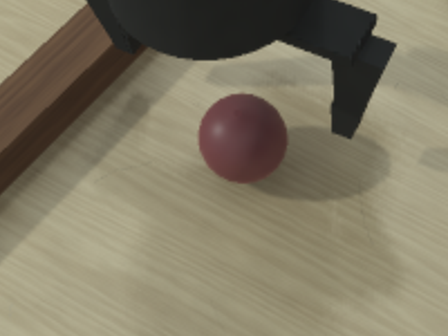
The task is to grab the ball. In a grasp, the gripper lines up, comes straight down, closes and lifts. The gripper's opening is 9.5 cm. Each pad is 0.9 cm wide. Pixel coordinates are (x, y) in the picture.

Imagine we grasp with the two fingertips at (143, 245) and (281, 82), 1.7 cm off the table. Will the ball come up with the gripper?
Yes
